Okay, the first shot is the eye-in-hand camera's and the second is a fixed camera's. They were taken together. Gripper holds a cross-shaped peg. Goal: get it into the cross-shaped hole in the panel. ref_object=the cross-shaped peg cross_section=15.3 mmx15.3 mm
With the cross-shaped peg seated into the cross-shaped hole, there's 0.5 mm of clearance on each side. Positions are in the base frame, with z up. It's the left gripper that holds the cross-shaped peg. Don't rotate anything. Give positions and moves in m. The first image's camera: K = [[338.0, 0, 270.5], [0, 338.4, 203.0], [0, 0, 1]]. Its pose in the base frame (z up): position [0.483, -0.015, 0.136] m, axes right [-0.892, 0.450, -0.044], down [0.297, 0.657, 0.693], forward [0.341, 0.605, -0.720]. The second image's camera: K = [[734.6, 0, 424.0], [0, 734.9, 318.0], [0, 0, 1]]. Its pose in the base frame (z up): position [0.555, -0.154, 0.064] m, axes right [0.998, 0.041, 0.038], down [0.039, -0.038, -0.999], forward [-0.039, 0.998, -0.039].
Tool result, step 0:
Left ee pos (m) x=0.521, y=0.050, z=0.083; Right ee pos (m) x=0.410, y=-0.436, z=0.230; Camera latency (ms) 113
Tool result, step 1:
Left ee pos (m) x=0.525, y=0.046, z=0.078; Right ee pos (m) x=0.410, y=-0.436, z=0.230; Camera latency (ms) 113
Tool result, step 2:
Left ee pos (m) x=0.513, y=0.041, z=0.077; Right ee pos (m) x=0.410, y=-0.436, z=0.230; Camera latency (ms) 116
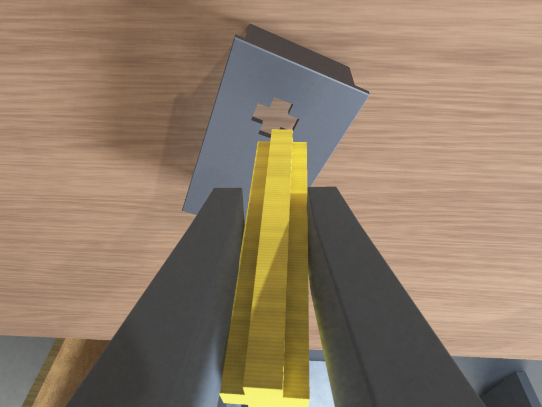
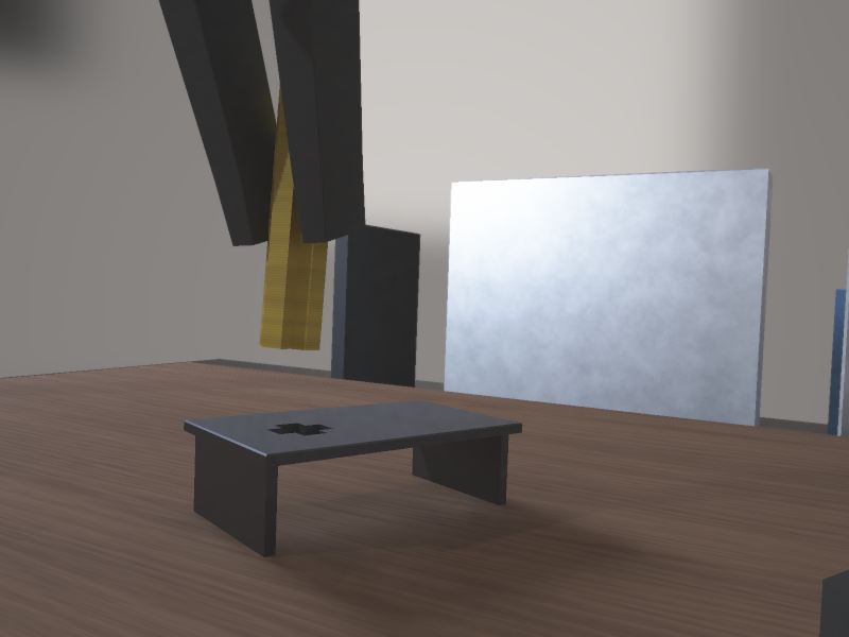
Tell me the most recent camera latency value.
116 ms
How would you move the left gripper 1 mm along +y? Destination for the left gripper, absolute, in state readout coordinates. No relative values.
x=0.513, y=0.042, z=0.077
